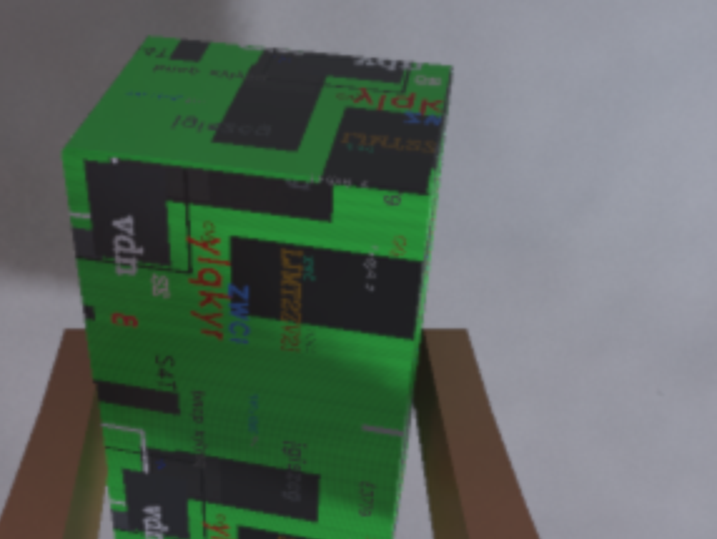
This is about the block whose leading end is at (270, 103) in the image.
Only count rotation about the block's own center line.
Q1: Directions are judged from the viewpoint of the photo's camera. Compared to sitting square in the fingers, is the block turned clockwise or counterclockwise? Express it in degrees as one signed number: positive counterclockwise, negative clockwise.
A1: -12.9
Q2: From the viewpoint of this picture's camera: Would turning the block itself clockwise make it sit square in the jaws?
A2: No
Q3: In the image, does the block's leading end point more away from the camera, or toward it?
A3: Toward
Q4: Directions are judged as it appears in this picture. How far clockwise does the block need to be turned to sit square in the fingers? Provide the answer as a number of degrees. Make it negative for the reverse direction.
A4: -12.9
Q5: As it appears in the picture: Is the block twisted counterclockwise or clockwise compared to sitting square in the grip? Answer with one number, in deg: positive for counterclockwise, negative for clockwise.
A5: -12.9
